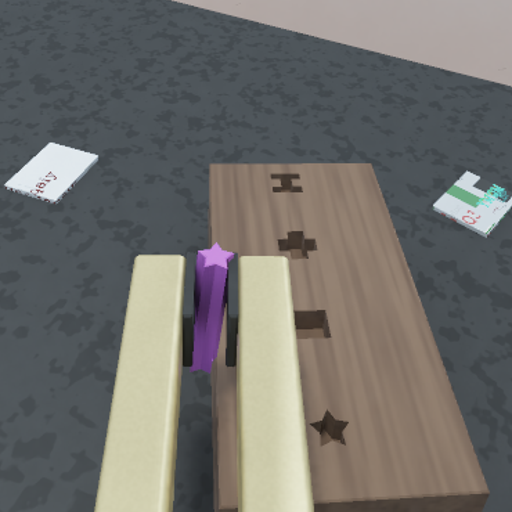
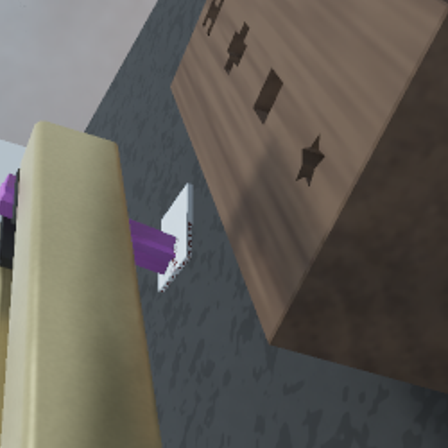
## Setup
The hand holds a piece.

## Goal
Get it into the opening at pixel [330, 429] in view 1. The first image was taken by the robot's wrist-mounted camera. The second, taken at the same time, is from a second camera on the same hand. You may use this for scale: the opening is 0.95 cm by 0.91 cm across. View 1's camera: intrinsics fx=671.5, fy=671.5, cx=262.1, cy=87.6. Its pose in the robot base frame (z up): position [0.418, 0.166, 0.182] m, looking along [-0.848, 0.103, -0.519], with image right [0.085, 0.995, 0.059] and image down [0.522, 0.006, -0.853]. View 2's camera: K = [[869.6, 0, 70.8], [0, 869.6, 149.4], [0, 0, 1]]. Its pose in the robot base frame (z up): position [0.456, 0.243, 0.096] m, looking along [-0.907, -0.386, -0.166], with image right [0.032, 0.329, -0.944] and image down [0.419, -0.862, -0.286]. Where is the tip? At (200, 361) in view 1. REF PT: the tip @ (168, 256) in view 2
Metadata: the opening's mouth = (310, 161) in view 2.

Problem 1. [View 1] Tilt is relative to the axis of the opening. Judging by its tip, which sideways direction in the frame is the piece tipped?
Left
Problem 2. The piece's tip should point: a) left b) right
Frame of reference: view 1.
b
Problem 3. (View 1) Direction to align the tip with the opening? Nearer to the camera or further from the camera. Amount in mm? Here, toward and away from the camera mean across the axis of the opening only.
Nearer, 5.3 mm
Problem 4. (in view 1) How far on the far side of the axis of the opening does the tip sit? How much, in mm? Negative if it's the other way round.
5.3
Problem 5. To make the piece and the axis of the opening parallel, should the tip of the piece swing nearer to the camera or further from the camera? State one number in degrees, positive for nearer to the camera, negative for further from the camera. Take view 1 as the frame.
-1
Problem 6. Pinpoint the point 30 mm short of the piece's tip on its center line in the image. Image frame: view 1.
(214, 269)
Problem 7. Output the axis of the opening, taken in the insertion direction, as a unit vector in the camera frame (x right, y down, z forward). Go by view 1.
[-0.06, 0.85, 0.52]
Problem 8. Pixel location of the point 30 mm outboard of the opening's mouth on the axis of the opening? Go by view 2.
(141, 107)
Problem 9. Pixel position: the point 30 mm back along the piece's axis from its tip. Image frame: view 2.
(21, 200)
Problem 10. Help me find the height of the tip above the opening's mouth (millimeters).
11.6 mm
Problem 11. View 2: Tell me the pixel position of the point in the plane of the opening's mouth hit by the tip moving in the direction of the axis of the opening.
(225, 272)
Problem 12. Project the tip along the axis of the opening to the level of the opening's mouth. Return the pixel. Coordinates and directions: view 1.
(199, 392)
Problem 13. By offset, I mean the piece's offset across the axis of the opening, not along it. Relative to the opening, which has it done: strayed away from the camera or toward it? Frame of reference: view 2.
away
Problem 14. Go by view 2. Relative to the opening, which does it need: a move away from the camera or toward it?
toward
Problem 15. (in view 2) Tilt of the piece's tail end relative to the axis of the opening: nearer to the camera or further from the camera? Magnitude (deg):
Nearer, 2°
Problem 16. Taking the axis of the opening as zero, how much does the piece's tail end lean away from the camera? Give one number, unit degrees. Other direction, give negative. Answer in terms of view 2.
-2
